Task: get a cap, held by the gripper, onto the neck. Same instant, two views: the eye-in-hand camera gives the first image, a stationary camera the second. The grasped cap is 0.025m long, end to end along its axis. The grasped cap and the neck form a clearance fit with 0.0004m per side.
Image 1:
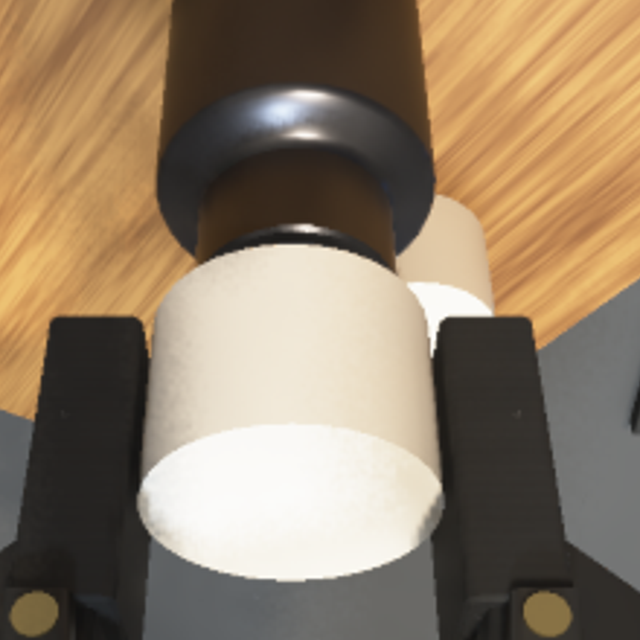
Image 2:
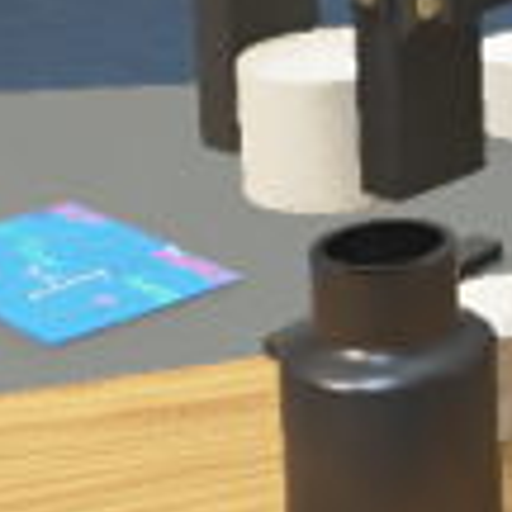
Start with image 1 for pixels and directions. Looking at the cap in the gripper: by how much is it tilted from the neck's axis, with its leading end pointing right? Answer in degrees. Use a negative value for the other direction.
0
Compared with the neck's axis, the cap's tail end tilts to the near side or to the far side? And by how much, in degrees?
0°
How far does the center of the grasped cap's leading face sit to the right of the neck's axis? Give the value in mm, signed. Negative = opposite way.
-0.7
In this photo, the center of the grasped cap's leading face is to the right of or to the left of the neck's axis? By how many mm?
0.7 mm left
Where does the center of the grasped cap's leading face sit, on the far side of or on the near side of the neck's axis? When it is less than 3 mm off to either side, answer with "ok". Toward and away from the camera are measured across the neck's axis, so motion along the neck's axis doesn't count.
near side
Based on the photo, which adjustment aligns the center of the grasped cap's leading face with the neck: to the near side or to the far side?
far side
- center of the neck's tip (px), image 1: (295, 301)
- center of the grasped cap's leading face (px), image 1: (290, 338)
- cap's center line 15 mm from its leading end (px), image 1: (290, 437)
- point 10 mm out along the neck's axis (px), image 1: (296, 356)
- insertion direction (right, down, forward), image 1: [0.00, -0.83, 0.56]
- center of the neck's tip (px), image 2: (383, 242)
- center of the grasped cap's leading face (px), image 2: (338, 181)
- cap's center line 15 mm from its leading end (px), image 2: (334, 105)
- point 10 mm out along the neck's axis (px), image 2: (381, 194)
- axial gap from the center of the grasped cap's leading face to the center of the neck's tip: 16.1 mm
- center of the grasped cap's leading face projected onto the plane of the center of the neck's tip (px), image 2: (342, 262)
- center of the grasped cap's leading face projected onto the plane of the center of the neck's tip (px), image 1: (290, 245)
